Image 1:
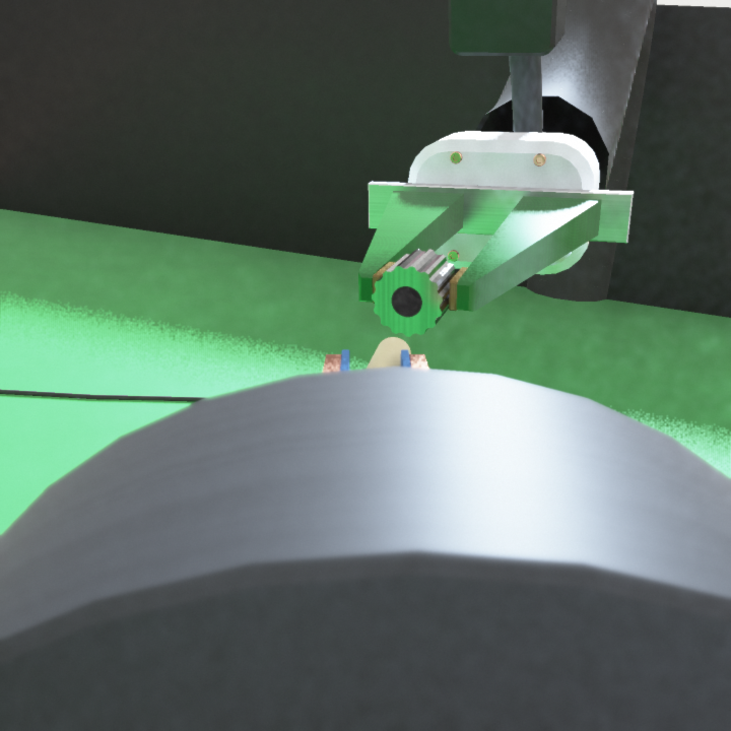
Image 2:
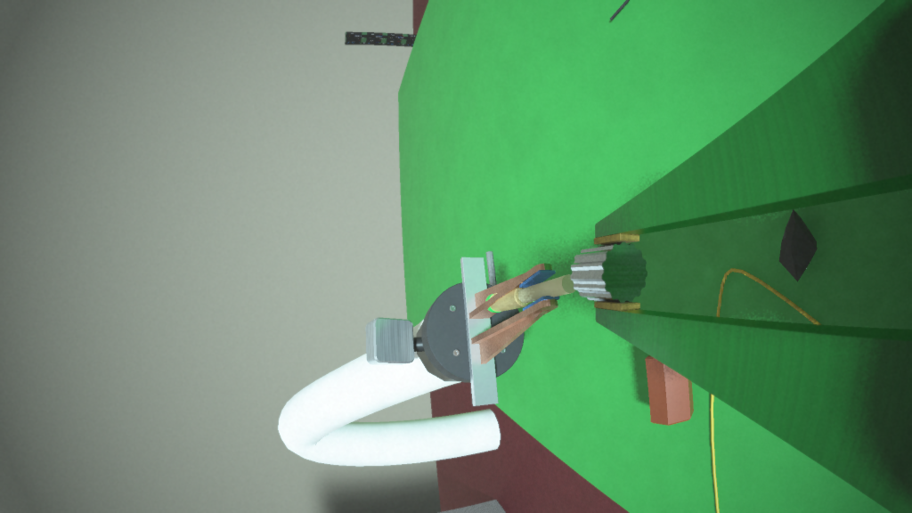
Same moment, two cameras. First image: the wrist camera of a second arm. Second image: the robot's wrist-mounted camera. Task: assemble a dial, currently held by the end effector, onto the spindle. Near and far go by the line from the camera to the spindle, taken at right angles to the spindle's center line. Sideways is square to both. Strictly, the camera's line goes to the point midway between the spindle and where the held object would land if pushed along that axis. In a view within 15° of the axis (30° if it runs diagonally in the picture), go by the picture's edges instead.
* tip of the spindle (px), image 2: [569, 283]
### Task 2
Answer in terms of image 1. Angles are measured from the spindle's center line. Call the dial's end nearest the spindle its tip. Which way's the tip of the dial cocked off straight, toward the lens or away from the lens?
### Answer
Away
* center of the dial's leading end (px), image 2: [592, 273]
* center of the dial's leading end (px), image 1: [406, 301]
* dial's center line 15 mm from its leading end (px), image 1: [421, 286]
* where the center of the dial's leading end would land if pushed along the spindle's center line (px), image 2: [557, 283]
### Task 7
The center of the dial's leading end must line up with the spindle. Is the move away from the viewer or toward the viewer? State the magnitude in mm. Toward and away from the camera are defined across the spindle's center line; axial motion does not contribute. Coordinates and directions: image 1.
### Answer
away, 6 mm
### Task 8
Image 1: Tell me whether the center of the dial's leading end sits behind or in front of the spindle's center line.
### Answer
in front
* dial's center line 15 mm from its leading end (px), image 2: [617, 272]
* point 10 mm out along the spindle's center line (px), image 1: [399, 341]
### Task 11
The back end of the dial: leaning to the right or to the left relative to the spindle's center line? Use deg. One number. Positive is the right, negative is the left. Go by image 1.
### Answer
7
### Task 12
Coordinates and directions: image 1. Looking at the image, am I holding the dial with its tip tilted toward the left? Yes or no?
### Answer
Yes
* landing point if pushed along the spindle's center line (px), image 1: [393, 328]
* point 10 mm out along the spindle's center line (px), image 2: [582, 280]
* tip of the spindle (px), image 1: [393, 353]
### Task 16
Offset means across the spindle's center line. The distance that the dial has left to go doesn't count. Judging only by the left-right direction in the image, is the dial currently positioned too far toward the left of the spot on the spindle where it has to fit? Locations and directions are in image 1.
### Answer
Yes
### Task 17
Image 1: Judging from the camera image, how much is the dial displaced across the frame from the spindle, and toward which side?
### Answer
3 mm toward the left
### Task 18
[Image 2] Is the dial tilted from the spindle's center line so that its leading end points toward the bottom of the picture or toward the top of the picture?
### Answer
up
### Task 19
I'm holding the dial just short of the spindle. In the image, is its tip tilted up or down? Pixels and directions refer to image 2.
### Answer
Up
